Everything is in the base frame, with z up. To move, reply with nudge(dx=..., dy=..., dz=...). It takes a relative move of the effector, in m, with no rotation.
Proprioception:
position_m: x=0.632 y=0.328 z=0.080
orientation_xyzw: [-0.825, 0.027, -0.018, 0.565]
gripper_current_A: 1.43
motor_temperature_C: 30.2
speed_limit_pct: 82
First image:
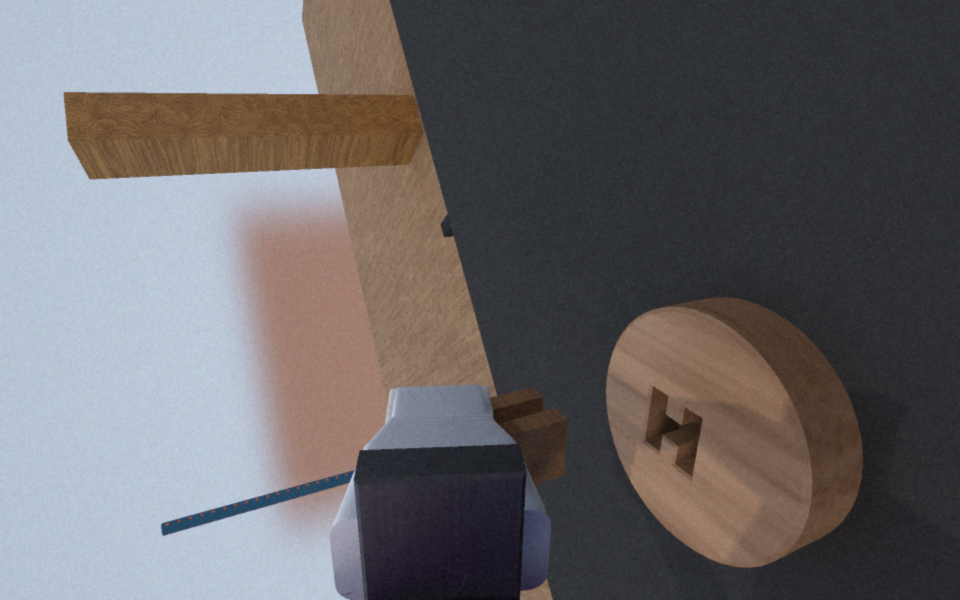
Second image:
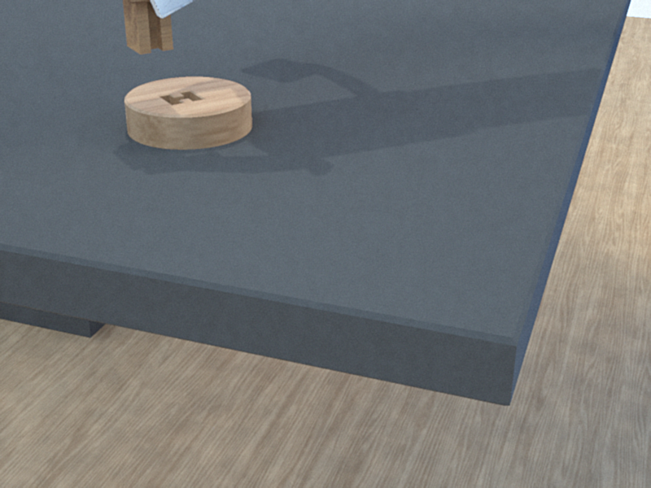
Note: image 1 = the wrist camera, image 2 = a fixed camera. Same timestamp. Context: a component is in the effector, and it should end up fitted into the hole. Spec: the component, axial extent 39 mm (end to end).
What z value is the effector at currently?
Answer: 0.080 m
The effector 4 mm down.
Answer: nudge(dx=0.000, dy=0.000, dz=-0.004)
